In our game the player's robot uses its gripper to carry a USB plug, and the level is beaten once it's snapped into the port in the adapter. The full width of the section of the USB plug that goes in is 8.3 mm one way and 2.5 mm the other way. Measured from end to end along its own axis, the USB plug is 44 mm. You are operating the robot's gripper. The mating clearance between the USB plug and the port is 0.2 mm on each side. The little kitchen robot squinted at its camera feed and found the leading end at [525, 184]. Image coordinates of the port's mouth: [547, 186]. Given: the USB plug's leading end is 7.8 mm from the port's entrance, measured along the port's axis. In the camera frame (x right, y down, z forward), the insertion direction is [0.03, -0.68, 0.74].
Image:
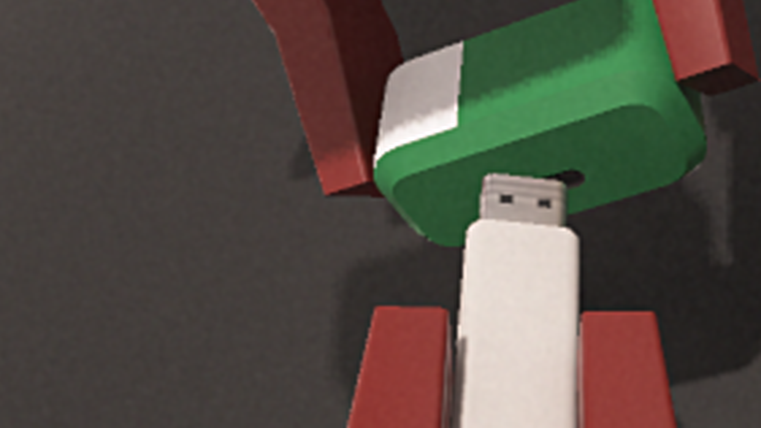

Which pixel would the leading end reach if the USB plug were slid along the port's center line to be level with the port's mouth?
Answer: [526, 127]
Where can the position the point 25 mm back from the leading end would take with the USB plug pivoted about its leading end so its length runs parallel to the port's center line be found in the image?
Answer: [518, 405]
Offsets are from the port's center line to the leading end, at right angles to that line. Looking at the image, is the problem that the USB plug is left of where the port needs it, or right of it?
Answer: It's left of it.
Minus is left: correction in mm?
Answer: 2.3 mm
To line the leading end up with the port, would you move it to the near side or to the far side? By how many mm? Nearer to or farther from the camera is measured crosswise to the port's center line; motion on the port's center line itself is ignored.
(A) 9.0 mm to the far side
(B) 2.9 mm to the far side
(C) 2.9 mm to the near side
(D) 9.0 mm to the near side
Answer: A
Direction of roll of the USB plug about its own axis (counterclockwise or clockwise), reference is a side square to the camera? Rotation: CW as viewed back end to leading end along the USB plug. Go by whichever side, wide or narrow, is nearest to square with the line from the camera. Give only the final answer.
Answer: Clockwise
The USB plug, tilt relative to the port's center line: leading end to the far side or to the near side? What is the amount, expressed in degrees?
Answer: Far side, 1°
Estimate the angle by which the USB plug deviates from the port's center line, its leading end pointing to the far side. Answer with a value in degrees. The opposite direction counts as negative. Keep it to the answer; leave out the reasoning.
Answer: 1
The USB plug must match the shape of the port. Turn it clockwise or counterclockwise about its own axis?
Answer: Counterclockwise
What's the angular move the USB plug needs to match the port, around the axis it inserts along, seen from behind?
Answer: 33 degrees counterclockwise
